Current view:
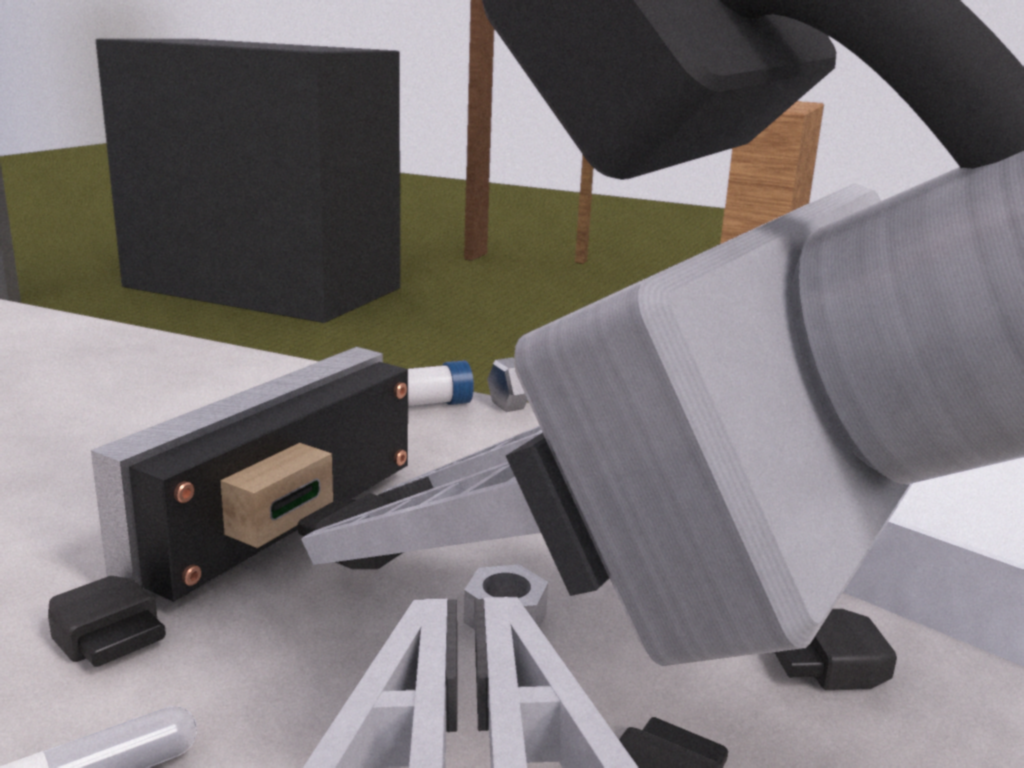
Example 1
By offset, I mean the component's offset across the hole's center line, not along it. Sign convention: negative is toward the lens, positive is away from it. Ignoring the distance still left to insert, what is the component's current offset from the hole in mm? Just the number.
1
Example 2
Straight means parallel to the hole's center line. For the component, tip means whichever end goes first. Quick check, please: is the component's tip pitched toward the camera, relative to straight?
No
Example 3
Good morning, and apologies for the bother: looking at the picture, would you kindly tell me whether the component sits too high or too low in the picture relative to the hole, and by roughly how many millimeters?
Too low, by 1 mm
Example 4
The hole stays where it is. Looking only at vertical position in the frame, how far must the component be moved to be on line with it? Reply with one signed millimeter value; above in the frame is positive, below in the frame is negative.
+1 mm
